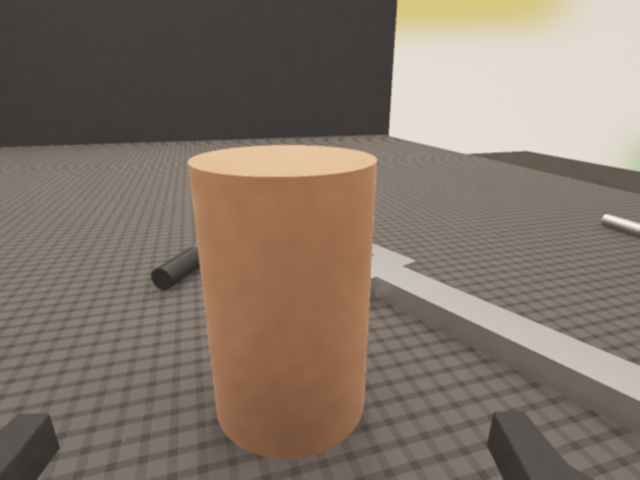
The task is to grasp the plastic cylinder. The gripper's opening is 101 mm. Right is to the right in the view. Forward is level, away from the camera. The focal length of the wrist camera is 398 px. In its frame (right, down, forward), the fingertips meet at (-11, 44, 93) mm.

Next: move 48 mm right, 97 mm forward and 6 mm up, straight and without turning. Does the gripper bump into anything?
Yes.

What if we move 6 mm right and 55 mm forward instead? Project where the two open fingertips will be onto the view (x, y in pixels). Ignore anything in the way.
(165, 308) and (444, 307)

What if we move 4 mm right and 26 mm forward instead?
(124, 359) and (467, 358)

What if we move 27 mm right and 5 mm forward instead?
(178, 414) and (590, 412)

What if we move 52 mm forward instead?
(145, 312) and (430, 312)

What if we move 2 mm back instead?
(48, 440) and (493, 437)
